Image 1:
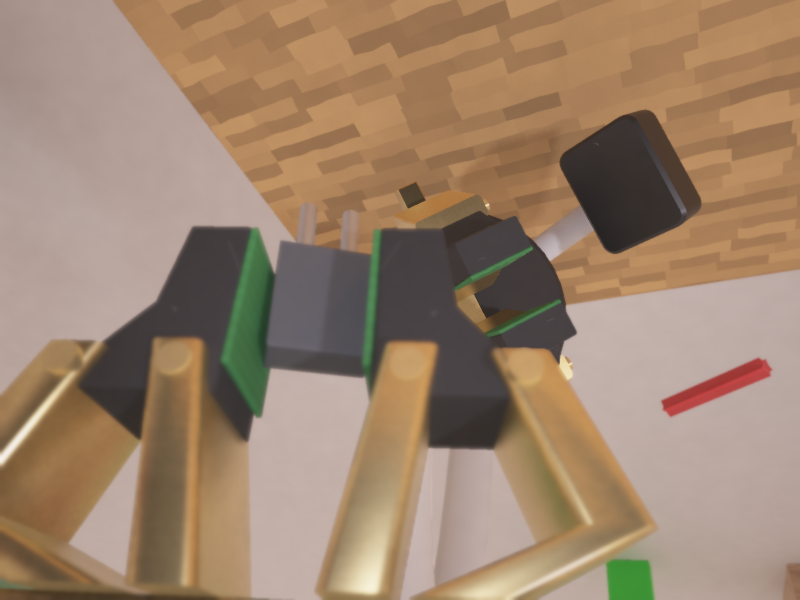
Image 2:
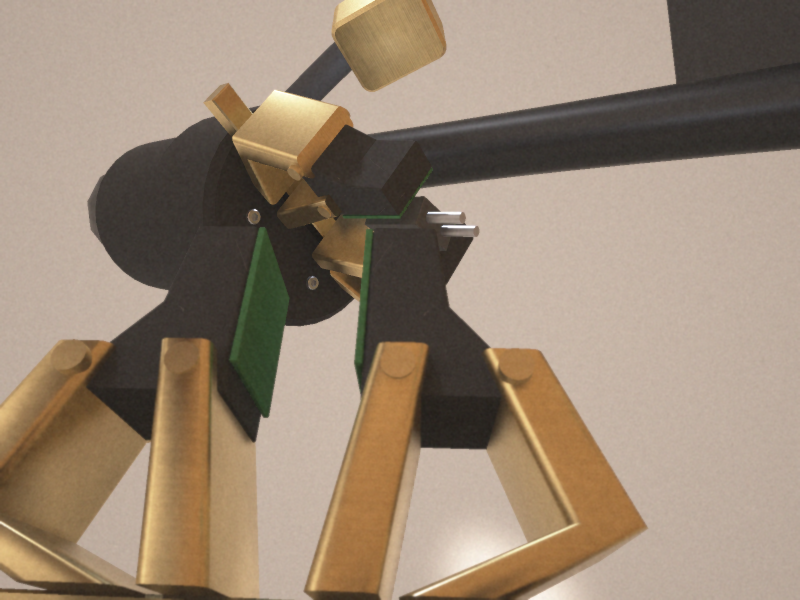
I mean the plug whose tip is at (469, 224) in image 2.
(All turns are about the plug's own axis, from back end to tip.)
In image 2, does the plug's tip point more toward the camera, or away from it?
Toward

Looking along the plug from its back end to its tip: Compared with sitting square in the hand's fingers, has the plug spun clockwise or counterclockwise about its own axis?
Clockwise
